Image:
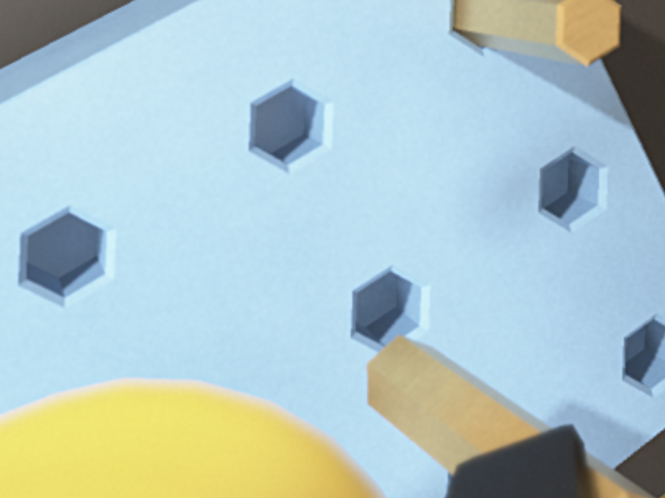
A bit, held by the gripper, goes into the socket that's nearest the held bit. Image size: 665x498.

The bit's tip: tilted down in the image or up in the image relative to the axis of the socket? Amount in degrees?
up, 4°
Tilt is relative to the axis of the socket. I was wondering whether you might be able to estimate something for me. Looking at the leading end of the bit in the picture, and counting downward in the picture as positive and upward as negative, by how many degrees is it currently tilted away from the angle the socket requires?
-4°
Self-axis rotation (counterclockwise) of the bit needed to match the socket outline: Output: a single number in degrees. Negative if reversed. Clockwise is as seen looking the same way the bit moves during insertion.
-5
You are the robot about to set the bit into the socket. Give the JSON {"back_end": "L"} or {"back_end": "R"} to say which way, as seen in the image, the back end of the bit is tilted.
{"back_end": "R"}
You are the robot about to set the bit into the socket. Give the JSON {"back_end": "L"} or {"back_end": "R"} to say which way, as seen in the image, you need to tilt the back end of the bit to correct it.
{"back_end": "L"}
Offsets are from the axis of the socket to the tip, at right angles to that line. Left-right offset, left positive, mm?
6.7 mm
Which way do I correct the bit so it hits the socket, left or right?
right
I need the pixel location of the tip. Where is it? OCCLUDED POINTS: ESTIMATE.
(397, 373)
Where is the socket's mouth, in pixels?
(390, 311)
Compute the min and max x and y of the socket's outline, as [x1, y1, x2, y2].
[357, 274, 423, 348]
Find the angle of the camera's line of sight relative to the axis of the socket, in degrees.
23°
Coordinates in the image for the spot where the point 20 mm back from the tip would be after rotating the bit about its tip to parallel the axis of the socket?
(465, 438)
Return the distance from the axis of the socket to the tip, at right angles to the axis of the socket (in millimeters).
6.7 mm
